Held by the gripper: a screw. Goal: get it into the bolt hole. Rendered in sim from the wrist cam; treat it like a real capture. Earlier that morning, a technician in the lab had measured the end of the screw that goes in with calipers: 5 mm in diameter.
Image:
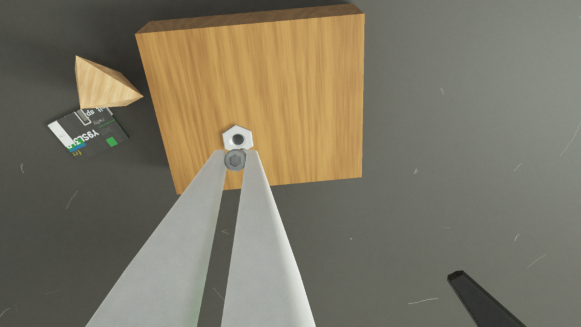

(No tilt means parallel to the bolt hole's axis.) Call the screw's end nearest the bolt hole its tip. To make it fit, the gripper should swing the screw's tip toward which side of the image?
Left
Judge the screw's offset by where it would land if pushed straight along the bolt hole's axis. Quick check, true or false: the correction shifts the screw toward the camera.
False
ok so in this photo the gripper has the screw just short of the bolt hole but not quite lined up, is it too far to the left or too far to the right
too far to the right
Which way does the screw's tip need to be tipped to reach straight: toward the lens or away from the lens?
Toward the lens, by 24°.
